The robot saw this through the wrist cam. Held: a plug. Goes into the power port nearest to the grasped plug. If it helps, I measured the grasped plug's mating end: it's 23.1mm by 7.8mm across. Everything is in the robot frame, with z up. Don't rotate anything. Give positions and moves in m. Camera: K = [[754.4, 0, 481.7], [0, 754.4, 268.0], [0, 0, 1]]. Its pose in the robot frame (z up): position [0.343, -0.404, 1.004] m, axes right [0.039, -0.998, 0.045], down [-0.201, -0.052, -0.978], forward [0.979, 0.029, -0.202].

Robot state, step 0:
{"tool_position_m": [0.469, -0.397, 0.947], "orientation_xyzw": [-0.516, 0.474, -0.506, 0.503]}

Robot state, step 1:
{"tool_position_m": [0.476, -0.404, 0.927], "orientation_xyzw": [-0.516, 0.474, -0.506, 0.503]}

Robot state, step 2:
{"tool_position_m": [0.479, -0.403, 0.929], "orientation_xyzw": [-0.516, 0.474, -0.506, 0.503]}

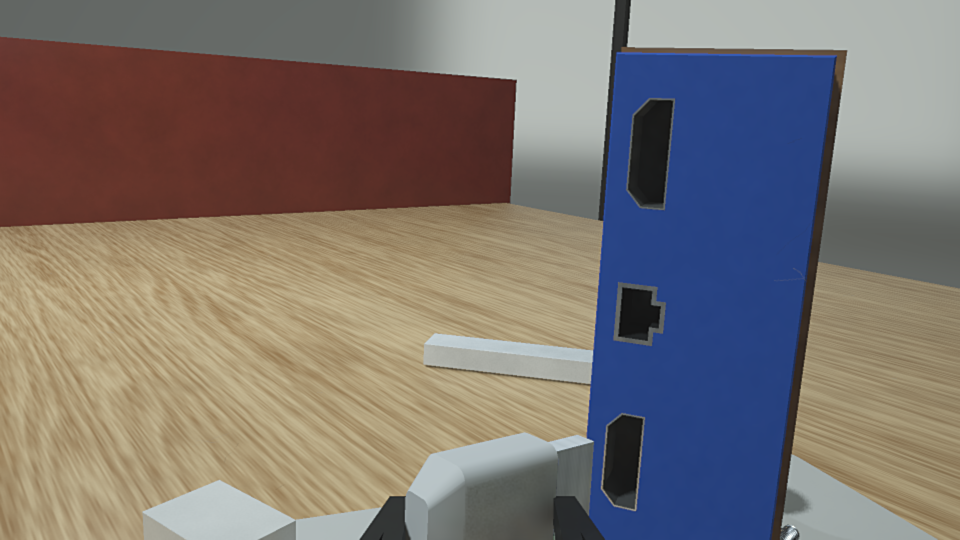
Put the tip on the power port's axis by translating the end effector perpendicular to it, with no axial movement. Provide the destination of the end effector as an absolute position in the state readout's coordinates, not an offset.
[0.477, -0.407, 0.925]
